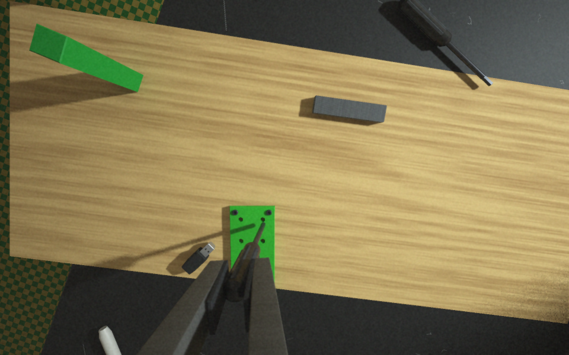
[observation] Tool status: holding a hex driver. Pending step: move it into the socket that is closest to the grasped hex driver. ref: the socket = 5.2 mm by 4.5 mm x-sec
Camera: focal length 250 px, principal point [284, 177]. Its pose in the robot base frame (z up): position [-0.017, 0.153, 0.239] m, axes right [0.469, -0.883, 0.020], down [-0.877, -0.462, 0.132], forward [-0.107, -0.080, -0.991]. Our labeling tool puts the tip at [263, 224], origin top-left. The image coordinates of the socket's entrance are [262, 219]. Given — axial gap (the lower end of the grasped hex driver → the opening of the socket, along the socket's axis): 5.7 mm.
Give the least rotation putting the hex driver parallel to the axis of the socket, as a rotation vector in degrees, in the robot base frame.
[4, 2, 0]

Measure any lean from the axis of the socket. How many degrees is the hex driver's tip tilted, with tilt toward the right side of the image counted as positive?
4°

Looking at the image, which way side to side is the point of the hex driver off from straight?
Right

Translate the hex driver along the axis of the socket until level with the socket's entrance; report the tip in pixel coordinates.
[263, 222]

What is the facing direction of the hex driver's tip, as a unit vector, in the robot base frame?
[0.04, -0.07, -1.00]

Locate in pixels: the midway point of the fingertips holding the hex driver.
[240, 272]

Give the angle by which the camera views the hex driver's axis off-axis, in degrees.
20°

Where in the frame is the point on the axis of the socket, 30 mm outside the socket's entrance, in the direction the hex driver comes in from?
[260, 230]

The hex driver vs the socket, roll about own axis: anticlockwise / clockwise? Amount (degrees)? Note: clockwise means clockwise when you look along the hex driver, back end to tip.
Unclear from this view: probably between 36° clockwise and 17° anticlockwise. I'd look again from closer, or from another side.

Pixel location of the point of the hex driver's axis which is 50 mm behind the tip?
[254, 245]

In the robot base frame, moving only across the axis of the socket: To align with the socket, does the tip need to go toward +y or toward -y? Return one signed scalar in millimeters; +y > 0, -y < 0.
2.2

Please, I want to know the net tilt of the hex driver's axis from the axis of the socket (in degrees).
4°
